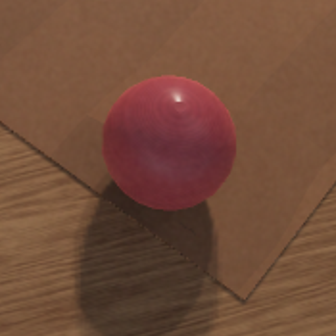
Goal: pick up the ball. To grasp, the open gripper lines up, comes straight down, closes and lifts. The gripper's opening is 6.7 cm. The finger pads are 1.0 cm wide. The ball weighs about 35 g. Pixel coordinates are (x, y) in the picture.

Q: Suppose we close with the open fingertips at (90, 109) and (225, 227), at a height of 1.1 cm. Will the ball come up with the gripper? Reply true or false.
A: true
